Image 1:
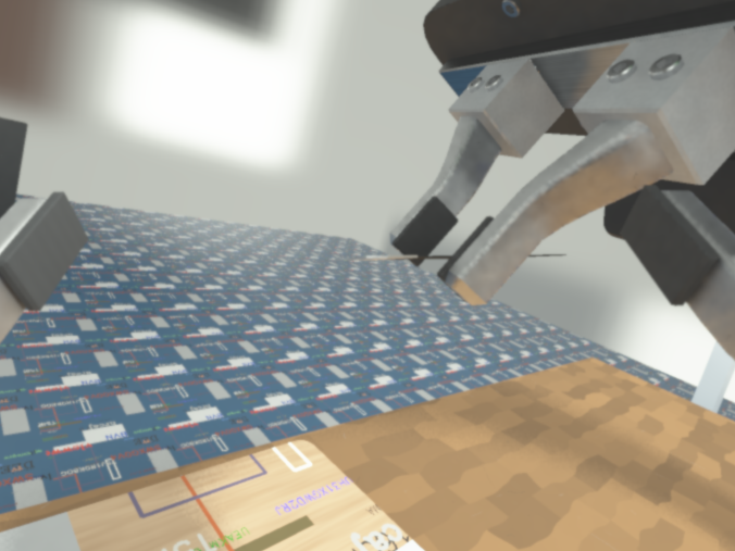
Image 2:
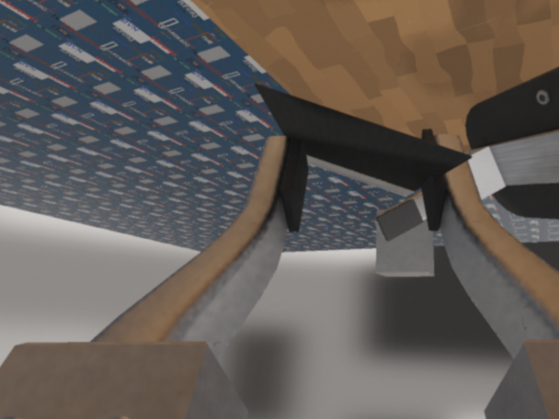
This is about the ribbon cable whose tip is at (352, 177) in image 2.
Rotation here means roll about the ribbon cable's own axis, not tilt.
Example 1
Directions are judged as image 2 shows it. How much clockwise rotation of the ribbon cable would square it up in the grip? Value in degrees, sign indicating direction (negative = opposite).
-19.0

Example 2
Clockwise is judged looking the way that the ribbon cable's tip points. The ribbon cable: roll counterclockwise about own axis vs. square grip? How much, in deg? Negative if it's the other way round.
-19.0

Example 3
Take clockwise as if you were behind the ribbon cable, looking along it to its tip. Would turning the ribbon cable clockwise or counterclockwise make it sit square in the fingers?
Counterclockwise

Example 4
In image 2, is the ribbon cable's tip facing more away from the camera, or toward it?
Away
